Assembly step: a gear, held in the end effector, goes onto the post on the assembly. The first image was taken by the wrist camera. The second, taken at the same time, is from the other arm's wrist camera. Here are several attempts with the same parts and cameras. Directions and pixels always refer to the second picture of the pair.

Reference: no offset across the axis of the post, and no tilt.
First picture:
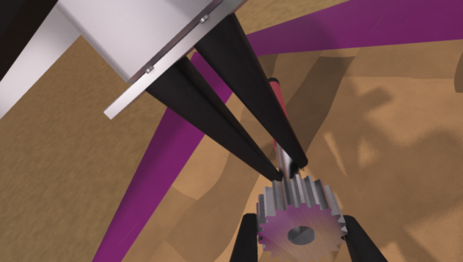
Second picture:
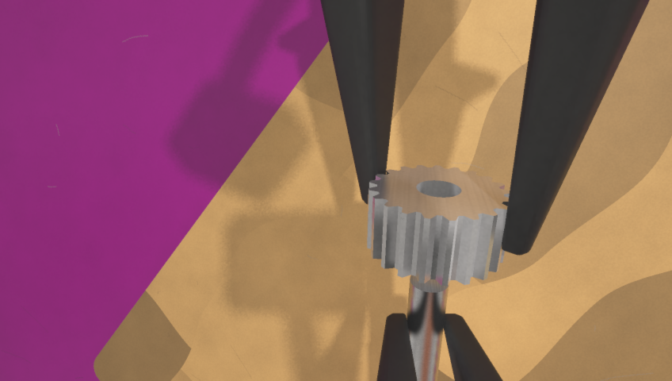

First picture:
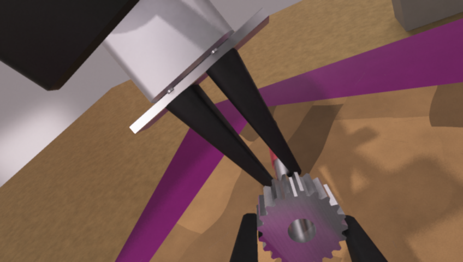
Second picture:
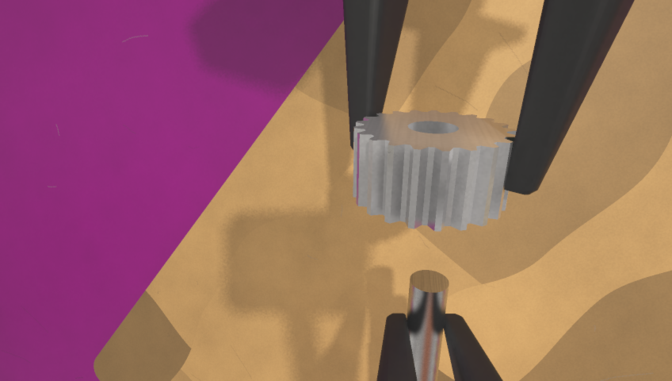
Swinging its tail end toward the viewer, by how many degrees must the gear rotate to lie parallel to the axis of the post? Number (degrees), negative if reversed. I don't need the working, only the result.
0
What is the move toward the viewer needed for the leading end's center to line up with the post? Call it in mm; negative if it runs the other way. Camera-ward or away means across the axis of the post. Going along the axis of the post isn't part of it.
-6.7
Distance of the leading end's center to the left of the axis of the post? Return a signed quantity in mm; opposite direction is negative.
2.7
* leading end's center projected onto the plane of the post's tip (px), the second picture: (418, 293)

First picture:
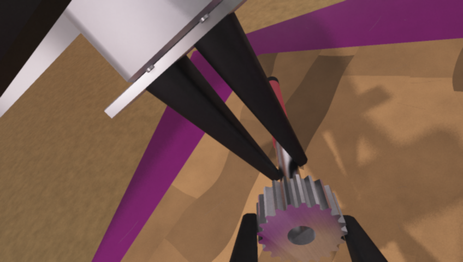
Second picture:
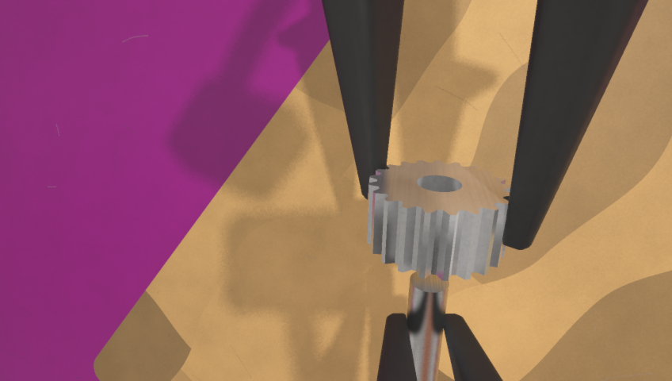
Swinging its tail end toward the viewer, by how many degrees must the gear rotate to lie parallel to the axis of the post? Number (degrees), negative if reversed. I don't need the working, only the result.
0
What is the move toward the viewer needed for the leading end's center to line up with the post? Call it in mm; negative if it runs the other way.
0.0
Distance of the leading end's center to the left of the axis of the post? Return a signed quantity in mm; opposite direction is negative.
0.0
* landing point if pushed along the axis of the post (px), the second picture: (429, 280)

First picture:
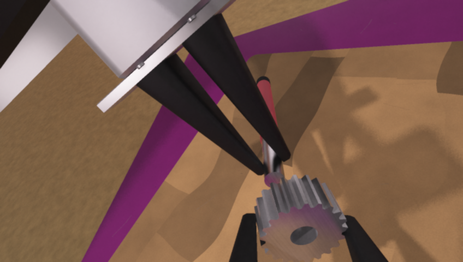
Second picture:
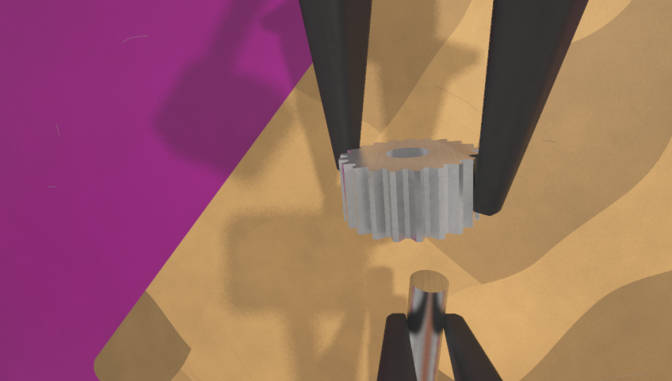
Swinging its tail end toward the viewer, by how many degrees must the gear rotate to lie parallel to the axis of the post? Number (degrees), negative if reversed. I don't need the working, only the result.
4
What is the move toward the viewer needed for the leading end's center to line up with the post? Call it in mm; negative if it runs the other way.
1.5
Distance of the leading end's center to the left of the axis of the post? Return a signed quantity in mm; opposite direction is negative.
6.9
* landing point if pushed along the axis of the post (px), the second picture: (405, 274)

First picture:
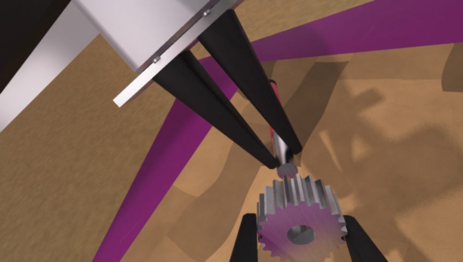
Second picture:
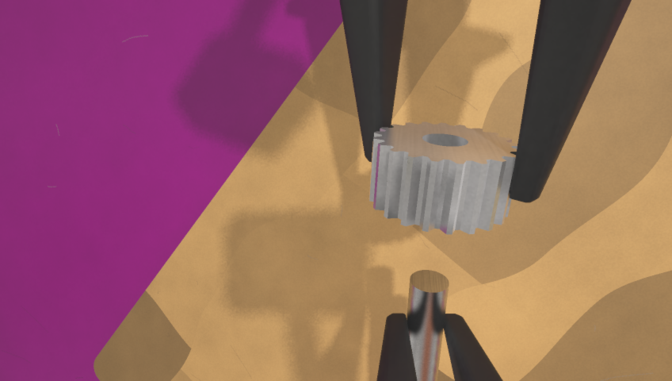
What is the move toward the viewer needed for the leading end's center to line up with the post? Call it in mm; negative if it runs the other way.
2.7
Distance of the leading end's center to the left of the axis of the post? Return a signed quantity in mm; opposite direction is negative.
0.3
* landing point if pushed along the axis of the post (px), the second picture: (428, 275)
